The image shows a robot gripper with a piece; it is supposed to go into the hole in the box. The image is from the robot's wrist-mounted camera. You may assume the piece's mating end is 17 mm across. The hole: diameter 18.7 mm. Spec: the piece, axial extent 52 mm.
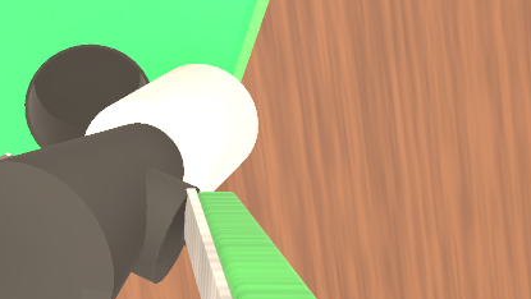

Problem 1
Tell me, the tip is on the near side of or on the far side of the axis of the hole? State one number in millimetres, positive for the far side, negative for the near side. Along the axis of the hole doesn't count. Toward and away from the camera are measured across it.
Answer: +5.3

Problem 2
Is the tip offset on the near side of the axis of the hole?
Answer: no

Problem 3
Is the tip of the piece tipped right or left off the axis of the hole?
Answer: right

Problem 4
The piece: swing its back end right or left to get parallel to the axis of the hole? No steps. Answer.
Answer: right
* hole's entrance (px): [89, 107]
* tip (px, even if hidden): [201, 119]
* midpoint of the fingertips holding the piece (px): [69, 212]
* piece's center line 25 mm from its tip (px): [133, 171]
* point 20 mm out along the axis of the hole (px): [92, 150]
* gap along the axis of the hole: 4.6 mm
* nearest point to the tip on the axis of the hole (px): [89, 116]
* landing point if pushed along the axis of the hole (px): [197, 110]
